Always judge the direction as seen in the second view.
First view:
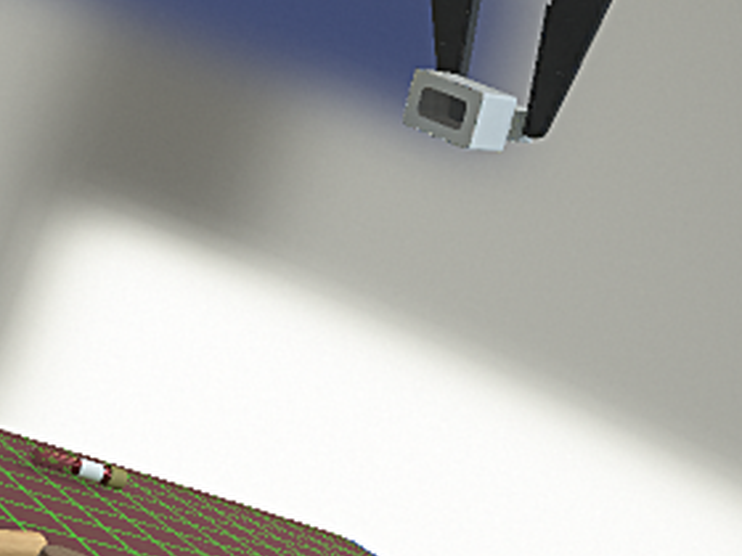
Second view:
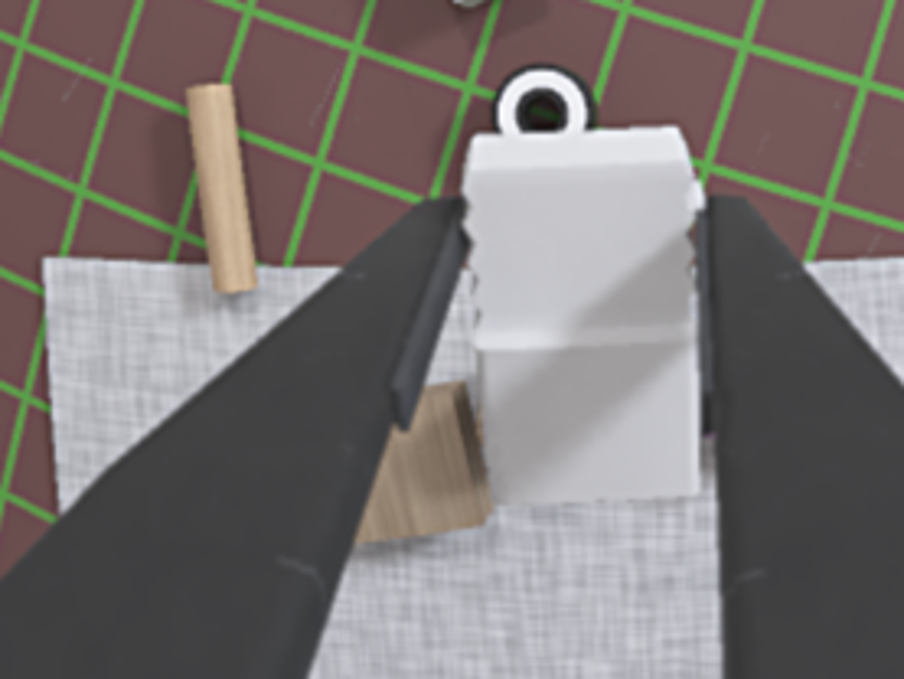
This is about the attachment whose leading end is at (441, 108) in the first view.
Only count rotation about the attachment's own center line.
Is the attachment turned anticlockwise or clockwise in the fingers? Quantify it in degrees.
5° anticlockwise
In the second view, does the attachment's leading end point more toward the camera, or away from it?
away
